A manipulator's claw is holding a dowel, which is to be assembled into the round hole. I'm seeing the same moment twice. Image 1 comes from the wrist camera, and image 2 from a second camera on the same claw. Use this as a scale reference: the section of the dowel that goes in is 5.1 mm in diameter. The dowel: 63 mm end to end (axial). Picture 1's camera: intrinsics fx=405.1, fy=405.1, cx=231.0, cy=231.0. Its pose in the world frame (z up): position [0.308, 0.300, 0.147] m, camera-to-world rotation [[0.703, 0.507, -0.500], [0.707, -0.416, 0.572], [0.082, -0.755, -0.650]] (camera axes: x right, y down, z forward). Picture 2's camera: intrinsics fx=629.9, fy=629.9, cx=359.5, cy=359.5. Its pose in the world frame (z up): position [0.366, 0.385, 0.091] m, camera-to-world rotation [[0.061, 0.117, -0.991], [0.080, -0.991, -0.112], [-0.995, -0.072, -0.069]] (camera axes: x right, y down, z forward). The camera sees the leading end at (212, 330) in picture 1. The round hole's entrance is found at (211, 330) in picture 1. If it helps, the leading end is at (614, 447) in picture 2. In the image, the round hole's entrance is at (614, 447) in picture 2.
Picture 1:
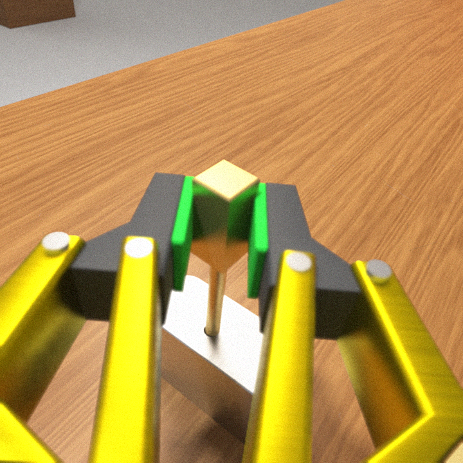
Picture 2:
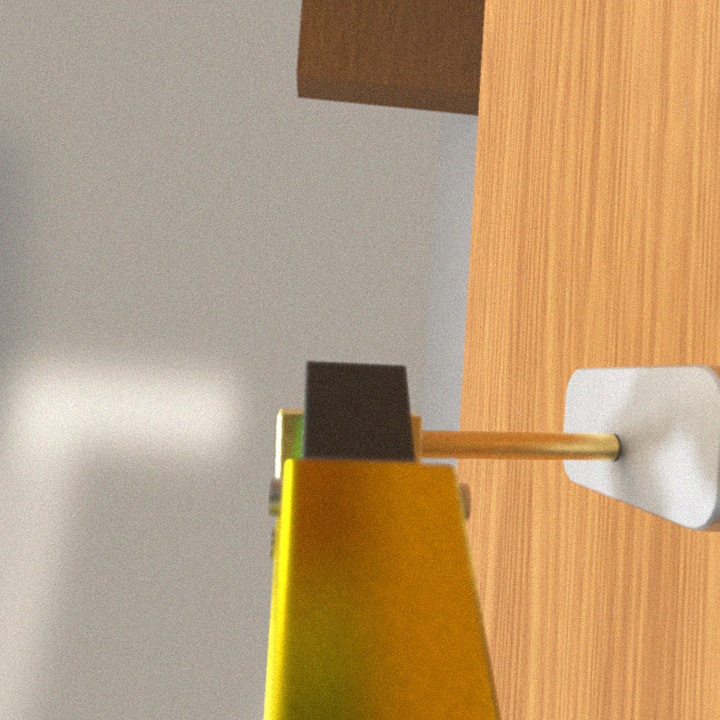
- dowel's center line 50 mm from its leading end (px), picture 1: (222, 218)
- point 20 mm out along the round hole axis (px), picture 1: (214, 290)
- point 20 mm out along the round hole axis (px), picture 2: (510, 441)
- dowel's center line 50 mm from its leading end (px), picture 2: (348, 443)
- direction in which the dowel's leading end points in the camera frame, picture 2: [0.99, 0.03, 0.10]
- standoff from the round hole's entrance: 0.3 mm
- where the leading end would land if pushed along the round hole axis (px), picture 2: (615, 447)
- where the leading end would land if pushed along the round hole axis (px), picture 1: (212, 330)
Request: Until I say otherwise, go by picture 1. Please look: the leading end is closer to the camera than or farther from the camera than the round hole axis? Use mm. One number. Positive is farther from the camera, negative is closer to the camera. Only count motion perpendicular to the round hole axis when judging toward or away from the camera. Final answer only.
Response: -0.2
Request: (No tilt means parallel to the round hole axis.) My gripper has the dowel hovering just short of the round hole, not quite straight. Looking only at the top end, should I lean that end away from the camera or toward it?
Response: Away from the camera.
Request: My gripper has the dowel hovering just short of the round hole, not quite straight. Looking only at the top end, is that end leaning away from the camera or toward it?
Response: Toward the camera.
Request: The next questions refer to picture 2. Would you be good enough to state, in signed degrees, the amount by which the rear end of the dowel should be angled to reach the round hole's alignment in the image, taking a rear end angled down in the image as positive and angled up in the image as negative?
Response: -3°
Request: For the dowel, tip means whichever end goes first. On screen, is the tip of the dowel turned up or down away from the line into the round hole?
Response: up
